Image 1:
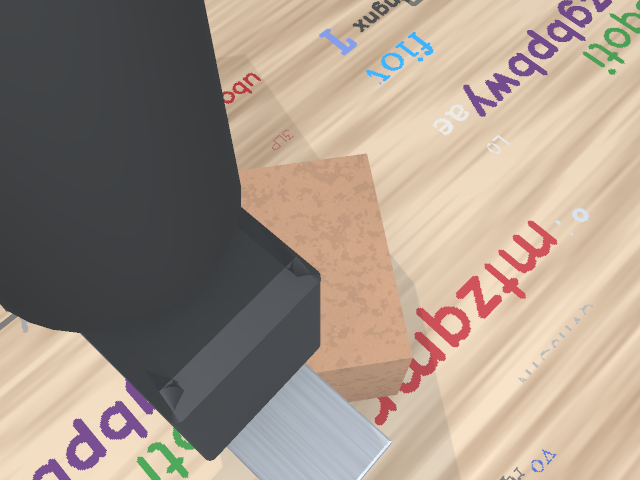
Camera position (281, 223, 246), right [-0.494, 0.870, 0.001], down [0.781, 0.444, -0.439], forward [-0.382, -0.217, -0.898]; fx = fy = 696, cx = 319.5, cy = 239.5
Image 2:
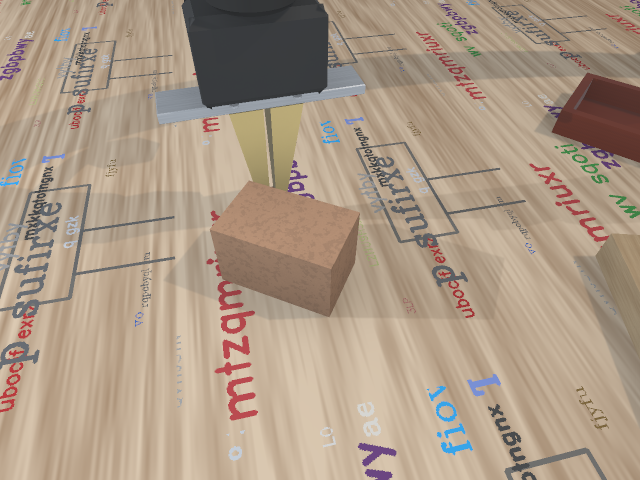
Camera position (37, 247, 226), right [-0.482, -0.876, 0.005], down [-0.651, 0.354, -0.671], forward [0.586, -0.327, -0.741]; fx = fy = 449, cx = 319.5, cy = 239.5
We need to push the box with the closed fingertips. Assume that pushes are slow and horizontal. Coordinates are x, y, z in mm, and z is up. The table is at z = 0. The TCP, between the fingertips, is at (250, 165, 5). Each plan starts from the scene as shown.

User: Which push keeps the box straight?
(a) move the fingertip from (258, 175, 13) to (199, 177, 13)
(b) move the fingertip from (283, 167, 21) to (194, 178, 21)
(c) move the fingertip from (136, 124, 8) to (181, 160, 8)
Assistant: (c)
